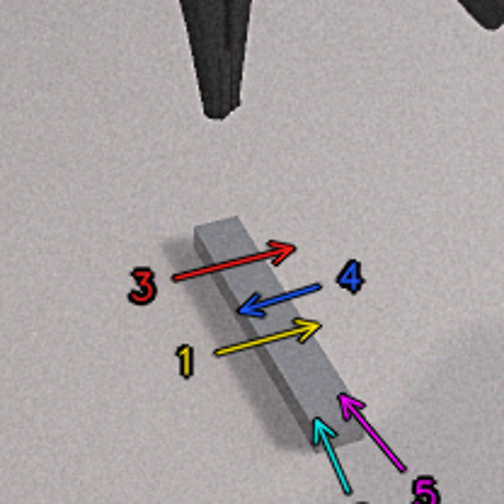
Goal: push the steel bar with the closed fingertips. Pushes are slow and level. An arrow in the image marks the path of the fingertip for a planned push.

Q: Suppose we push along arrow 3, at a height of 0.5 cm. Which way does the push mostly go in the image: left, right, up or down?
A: right

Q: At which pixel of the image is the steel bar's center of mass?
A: (273, 326)

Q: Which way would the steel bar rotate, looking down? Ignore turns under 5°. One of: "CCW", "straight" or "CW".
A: CW
